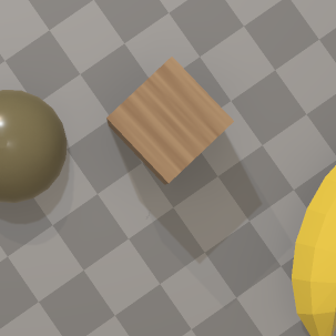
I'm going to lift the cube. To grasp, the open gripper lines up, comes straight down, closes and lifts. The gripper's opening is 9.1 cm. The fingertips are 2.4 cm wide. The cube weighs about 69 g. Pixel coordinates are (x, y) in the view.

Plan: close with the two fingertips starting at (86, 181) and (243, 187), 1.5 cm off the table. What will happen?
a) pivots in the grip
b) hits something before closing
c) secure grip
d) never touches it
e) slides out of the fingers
e
